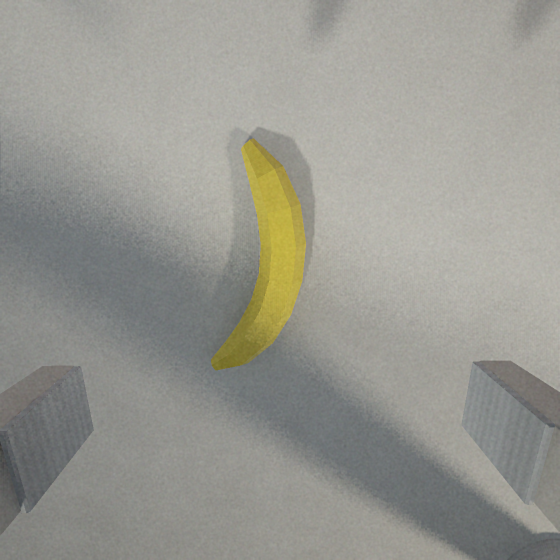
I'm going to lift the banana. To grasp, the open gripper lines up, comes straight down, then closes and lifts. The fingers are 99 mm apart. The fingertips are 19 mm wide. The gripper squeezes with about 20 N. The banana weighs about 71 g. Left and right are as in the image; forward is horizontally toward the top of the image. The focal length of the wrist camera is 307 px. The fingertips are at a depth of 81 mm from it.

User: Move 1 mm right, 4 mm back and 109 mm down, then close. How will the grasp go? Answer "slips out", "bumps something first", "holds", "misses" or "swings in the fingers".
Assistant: misses

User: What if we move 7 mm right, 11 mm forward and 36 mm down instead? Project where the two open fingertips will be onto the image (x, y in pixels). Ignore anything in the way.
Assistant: (161, 309) and (432, 307)

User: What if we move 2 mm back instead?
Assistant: (90, 406) and (464, 401)

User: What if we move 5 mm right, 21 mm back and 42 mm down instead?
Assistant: (169, 377) and (408, 374)

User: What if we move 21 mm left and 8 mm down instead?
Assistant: (32, 380) and (377, 376)
